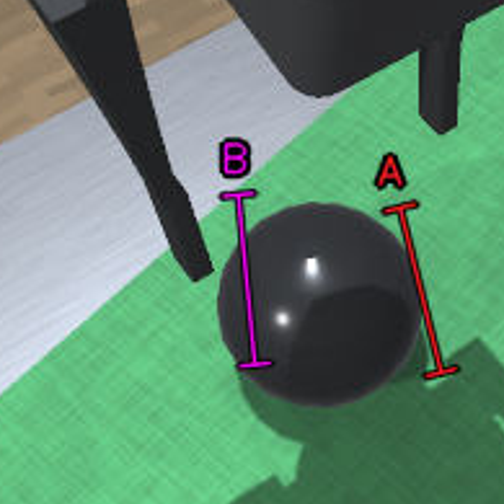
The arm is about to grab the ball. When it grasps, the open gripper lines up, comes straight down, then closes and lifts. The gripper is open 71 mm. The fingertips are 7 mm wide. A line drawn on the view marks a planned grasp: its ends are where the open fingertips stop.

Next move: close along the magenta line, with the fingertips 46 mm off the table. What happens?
A finger hits the ball on the way in.
